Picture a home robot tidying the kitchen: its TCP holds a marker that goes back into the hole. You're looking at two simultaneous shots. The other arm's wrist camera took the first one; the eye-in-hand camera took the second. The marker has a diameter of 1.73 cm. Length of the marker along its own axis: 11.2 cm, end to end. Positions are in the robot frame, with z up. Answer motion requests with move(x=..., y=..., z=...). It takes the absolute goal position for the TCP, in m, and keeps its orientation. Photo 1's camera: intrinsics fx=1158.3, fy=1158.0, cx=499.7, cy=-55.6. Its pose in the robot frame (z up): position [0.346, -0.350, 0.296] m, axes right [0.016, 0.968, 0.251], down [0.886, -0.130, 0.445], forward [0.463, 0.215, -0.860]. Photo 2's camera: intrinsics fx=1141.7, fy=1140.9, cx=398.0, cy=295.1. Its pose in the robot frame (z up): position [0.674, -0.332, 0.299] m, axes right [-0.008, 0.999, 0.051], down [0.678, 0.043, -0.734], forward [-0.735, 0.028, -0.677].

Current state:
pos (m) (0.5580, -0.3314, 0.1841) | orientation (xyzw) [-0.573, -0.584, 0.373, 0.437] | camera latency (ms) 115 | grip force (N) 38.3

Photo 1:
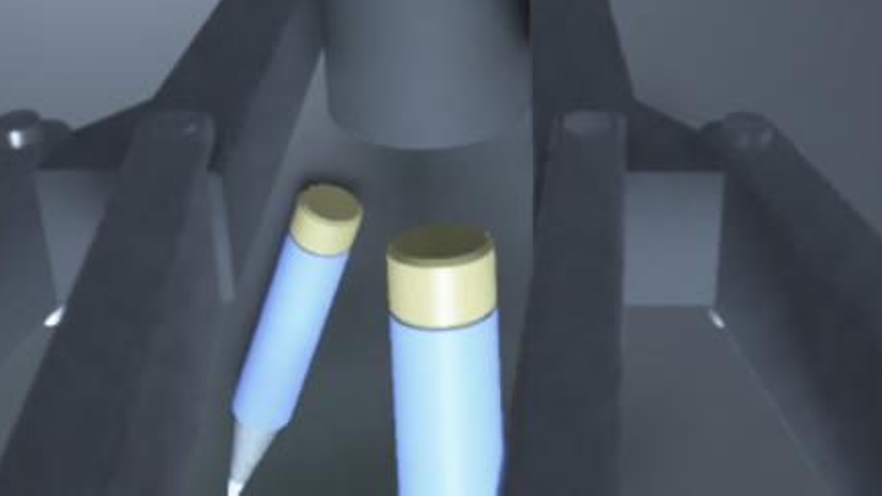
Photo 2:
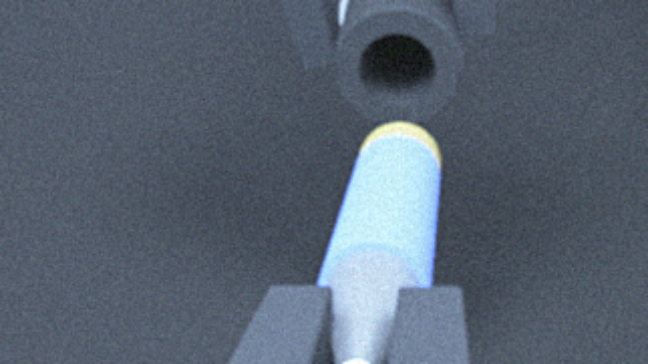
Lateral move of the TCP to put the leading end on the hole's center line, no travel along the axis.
move(x=0.5567, y=-0.3338, z=0.1923)
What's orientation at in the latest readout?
[-0.573, -0.584, 0.373, 0.437]
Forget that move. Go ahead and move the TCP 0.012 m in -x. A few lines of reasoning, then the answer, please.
Now at (0.5580, -0.3314, 0.1841)
Move by (-0.0120, 0.0000, 0.0000)
x: 0.5580 - 0.0120 = 0.5460
y: -0.3314 + 0.0000 = -0.3314
z: 0.1841 + 0.0000 = 0.1841
=> move(x=0.5460, y=-0.3314, z=0.1841)
